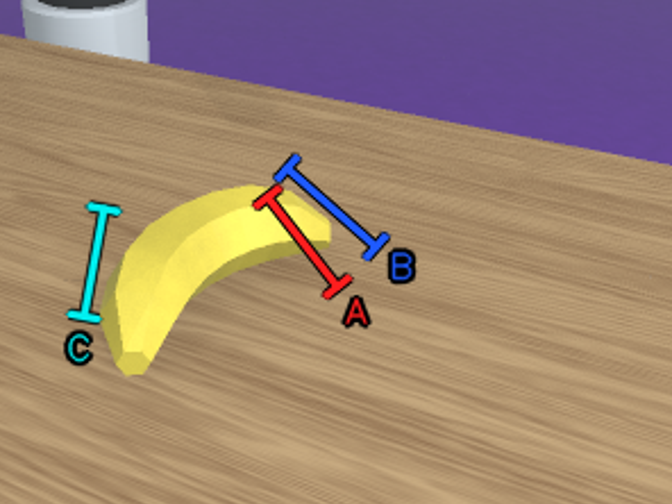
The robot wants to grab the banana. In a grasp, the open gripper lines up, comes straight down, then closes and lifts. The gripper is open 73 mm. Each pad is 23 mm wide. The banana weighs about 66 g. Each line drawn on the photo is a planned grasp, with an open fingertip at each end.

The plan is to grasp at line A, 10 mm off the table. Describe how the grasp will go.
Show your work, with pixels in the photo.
Open fingertips: [267, 197] and [337, 286]
Way in: clear.
The fingers overlap it by 17 mm from their tips.
Width at the pads: 31 mm
Once gripped, the pads press on it about 10° from head-on.
Weight: about 66 g
Center of mass: [204, 253], 45 mm horizontally from the middle of where it's gripped
The pads can hold that.
Answer: It's held firmly, and lifts cleanly.
